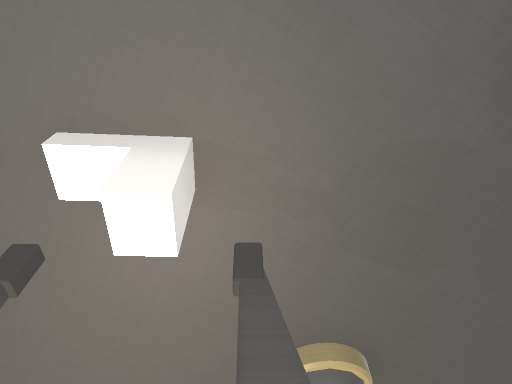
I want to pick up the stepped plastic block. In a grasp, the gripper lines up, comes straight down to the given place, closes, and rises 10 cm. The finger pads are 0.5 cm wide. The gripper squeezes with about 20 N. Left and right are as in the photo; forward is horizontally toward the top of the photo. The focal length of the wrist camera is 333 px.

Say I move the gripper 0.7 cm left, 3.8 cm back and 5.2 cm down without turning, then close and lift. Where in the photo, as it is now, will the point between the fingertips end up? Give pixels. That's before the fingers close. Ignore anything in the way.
(165, 240)

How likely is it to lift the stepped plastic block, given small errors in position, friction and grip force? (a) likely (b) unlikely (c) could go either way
b
